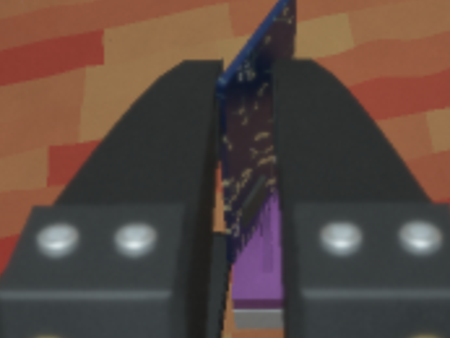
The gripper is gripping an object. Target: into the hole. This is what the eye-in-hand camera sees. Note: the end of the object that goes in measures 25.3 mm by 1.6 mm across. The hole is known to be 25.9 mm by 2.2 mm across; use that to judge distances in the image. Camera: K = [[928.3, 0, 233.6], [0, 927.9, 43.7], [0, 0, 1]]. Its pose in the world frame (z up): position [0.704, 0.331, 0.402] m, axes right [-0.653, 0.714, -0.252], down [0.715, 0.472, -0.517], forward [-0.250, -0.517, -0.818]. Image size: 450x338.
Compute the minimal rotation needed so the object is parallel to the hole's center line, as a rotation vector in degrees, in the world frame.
[-6, 8, -2]

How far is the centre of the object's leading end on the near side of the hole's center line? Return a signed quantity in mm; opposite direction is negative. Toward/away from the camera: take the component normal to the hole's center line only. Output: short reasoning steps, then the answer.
Tip at [260, 217], hole at [265, 212]
Gap along the axis ≈ 2.1 mm
Pushed straight in, it lands at [260, 221]
Its miss has a component of 9.0 px to the near side
Scale that way ≈ 4.38 px/mm
Offset = 9.0 / 4.38 = 2.1 mm
Final answer: 2.1

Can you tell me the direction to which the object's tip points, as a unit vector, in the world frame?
[0.28, -0.05, -0.96]

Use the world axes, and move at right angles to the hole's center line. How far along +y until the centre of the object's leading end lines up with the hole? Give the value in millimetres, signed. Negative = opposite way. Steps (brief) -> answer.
Move right ≈ 1.2 mm, along [-0.66, 0.72, -0.22]
Move to the far side ≈ 2.1 mm, along [-0.74, -0.67, 0.01]
y: 1.2 × 0.72 + 2.1 × -0.67 = -0.5 mm
Final answer: -0.5

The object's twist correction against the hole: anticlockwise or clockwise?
The twist correction is anticlockwise.

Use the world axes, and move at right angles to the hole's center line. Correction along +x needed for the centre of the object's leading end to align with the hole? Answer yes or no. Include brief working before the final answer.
Move right ≈ 1.2 mm, along [-0.66, 0.72, -0.22]
Move to the far side ≈ 2.1 mm, along [-0.74, -0.67, 0.01]
x: 1.2 × -0.66 + 2.1 × -0.74 = -2.3 mm
Final answer: No

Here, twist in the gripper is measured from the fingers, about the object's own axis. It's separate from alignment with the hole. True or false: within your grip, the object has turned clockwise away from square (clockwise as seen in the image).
True

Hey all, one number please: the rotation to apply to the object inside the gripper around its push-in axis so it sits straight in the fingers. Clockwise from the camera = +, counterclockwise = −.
-29°

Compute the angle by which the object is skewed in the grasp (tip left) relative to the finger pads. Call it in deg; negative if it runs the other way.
0

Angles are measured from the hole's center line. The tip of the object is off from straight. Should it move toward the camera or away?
away

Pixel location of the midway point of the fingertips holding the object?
[248, 82]

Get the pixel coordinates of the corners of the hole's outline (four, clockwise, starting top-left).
[259, 157], [269, 157], [271, 270], [261, 270]

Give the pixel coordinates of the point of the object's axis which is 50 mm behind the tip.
[258, 64]

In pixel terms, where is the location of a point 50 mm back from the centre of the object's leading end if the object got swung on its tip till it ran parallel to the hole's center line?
[257, 107]
